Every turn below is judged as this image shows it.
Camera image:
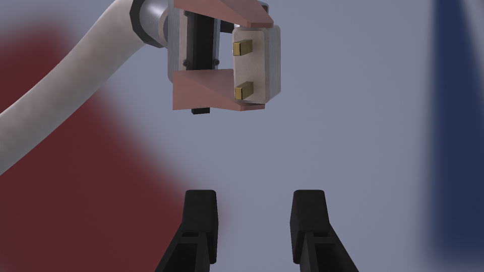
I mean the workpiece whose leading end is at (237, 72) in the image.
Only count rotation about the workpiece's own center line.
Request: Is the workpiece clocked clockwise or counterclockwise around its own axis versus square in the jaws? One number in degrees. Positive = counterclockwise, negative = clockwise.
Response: 8
